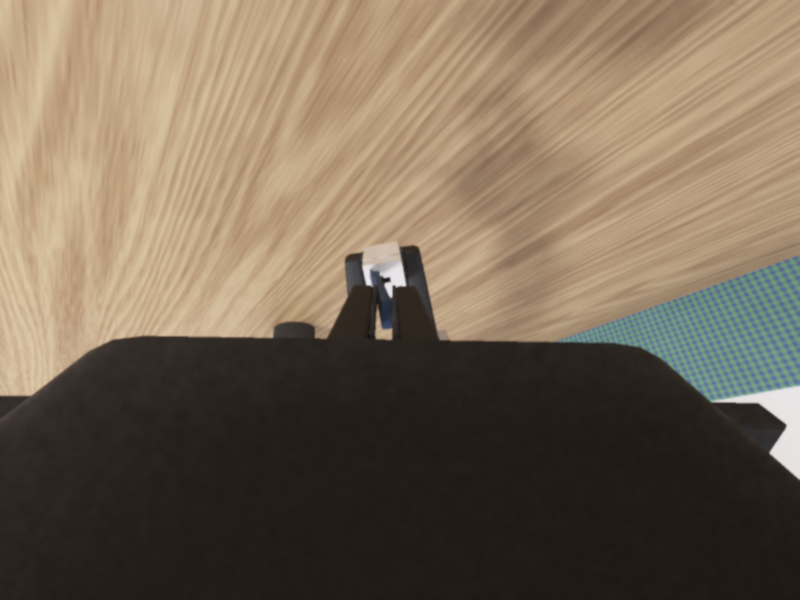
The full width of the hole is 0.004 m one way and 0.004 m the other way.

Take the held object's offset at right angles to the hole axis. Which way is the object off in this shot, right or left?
It's off to the left.
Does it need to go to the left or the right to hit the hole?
right
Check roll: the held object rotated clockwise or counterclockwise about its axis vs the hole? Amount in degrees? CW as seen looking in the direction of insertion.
Hard to tell from this view: probably between 33° clockwise and 5° clockwise. I'd look again from closer, or from another side.
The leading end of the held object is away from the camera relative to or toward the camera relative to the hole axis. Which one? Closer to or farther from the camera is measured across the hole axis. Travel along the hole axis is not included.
toward
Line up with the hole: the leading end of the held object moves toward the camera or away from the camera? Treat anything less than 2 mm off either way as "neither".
away
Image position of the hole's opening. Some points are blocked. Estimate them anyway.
(385, 280)
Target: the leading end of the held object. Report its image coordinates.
(374, 272)
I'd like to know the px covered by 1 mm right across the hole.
2.6
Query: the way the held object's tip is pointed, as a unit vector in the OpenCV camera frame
[-0.17, -0.44, 0.88]
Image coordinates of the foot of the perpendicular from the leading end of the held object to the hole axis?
(385, 280)
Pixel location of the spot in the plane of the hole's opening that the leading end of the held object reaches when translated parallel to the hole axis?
(374, 272)
